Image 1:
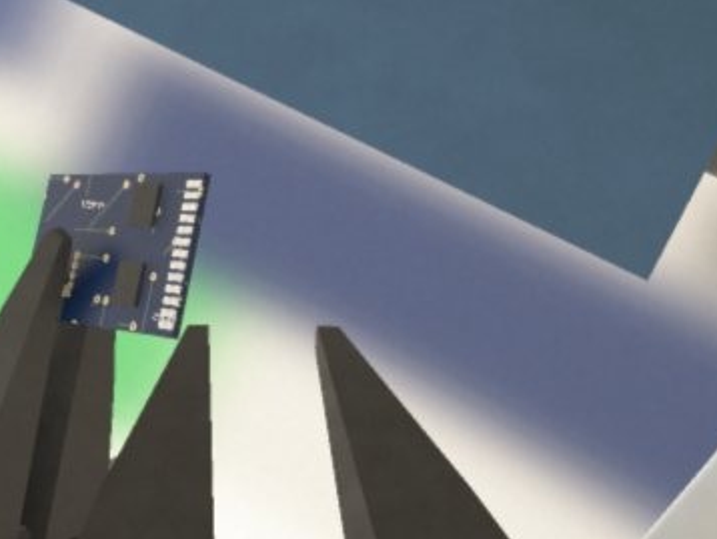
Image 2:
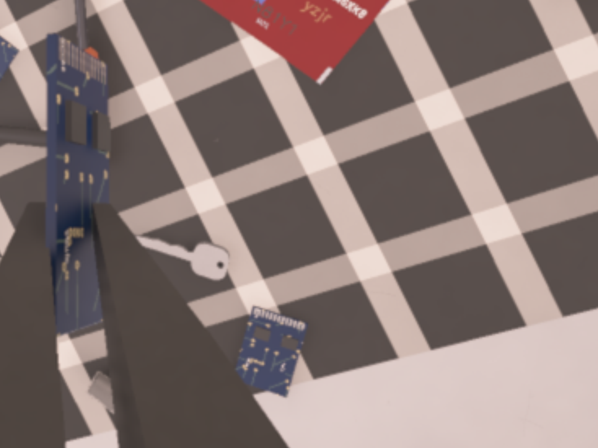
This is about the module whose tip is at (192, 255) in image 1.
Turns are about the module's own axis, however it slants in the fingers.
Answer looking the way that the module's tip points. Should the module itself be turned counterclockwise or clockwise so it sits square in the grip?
clockwise
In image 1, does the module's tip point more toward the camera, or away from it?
toward
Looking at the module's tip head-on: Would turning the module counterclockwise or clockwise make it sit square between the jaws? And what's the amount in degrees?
22.7° counterclockwise
